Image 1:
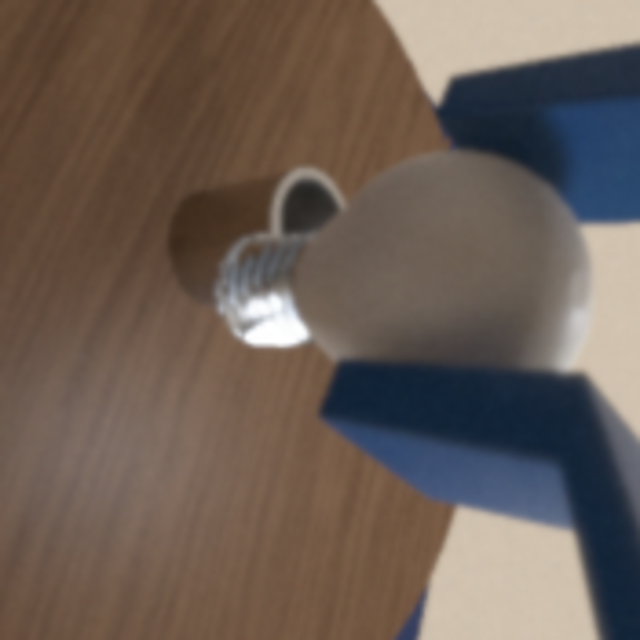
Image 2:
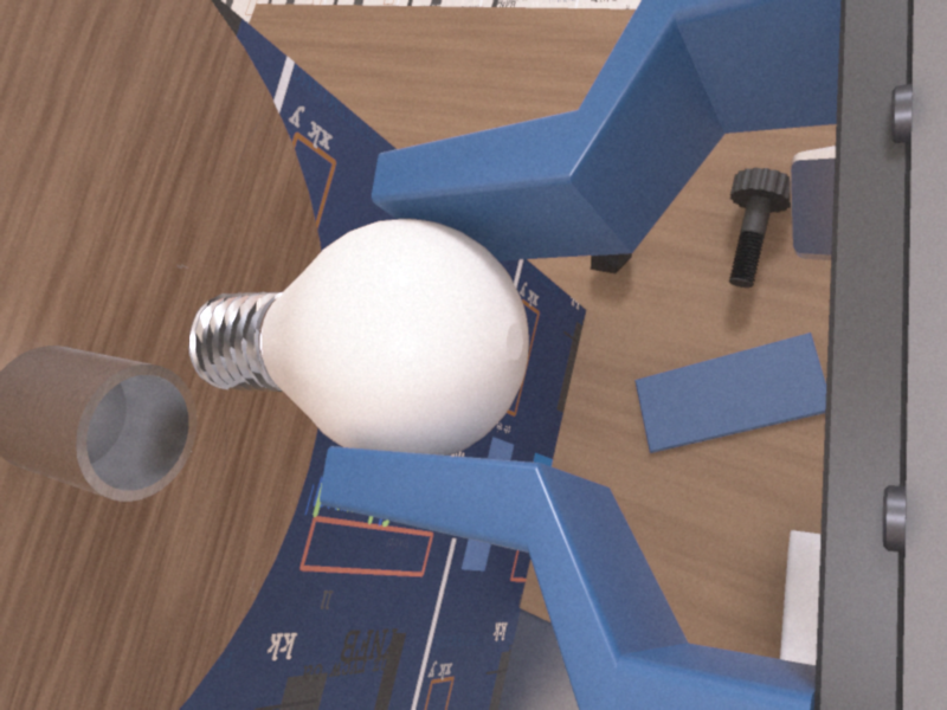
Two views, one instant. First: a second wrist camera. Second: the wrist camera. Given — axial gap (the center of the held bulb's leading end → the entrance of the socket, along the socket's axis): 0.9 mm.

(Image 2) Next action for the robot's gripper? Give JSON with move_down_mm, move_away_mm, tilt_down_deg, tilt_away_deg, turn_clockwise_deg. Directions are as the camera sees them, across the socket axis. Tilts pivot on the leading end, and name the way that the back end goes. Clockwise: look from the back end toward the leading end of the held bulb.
{"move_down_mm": 14.6, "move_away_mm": -9.2, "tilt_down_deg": 7, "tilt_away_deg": 0, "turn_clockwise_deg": 0}
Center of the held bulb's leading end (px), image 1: (252, 288)
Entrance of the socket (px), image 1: (313, 230)
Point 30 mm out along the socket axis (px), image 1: (498, 200)
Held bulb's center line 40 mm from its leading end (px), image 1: (521, 289)
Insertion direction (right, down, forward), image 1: [-0.90, 0.09, 0.43]
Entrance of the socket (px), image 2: (140, 432)
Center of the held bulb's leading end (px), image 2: (223, 342)
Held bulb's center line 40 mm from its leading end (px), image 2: (464, 341)
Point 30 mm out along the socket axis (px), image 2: (309, 478)
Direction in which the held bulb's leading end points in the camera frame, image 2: [-0.87, -0.01, 0.49]
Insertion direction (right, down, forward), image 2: [-0.85, -0.12, 0.51]
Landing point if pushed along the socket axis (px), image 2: (219, 341)
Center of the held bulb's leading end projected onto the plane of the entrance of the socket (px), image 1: (247, 289)
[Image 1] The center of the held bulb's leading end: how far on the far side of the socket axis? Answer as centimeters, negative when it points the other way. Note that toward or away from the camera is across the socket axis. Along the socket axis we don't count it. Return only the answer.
-1.60
